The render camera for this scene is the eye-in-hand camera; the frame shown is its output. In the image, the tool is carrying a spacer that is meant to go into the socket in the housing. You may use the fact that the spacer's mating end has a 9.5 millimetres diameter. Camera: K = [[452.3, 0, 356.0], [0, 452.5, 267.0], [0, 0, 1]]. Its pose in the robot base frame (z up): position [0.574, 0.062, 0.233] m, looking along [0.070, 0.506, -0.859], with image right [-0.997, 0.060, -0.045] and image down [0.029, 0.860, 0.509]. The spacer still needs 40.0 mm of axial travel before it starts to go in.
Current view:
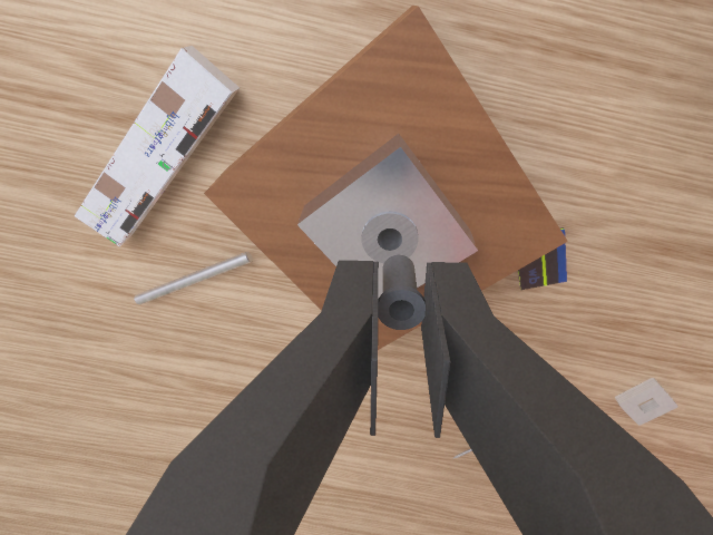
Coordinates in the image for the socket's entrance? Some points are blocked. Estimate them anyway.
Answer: (389, 239)
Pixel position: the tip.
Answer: (398, 268)
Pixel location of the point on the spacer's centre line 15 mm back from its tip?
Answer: (400, 297)
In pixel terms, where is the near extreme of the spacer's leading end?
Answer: (397, 254)
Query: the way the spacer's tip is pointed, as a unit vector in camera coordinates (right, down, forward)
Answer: [0.05, -0.51, 0.86]
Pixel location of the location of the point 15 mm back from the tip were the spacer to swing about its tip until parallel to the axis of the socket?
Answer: (400, 297)
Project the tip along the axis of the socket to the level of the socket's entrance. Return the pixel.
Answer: (394, 214)
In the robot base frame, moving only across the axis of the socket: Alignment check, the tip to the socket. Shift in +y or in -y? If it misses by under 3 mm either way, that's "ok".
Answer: +y
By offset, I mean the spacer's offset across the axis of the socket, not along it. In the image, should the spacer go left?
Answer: Yes
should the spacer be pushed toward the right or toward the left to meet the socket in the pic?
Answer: toward the left
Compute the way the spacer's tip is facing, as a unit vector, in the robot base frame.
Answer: [0.00, 0.00, -1.00]
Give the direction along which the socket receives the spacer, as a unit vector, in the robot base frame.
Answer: [0.00, 0.00, -1.00]
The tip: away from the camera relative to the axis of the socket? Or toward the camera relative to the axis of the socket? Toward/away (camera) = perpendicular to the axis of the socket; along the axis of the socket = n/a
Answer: toward
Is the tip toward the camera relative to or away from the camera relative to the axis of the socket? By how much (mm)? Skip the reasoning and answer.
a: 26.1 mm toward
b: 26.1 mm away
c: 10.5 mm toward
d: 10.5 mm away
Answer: c
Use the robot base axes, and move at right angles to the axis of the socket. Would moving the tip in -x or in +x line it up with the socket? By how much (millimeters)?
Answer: 2.1 mm +x
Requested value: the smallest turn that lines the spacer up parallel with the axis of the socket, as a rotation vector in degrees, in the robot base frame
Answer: [0, 0, 0]
